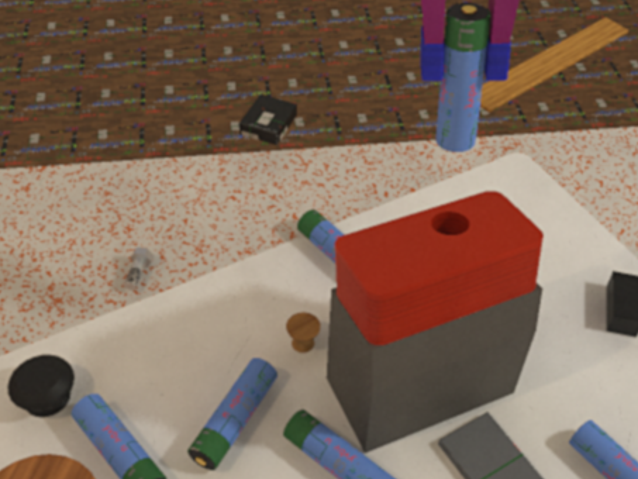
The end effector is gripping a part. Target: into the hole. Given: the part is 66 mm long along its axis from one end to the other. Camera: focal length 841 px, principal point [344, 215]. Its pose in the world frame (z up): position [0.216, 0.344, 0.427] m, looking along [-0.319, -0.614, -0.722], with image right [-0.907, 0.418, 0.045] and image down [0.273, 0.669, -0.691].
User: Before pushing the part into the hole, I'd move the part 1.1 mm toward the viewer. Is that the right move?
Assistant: Not yet. That move goes the wrong way. Move the part 1.1 mm away from the viewer. Then slide it straight in.

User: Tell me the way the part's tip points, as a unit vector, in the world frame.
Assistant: [0.01, 0.13, -0.99]

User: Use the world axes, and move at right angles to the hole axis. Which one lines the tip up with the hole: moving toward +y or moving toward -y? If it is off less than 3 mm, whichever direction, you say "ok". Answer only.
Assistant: ok

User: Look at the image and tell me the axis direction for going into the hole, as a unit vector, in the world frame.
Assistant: [0.00, 0.17, -0.99]

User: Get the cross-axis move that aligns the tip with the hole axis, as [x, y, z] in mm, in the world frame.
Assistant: [-0.6, -0.9, -0.2]
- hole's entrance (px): [450, 223]
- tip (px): [455, 141]
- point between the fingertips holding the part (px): [462, 70]
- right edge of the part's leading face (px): [475, 143]
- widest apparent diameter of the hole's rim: 39 px
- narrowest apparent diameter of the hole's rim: 24 px
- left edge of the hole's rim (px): [430, 222]
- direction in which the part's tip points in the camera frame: [0.00, 0.77, 0.63]
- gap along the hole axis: 48.9 mm
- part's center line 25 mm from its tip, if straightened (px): [458, 94]
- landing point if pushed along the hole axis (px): [450, 224]
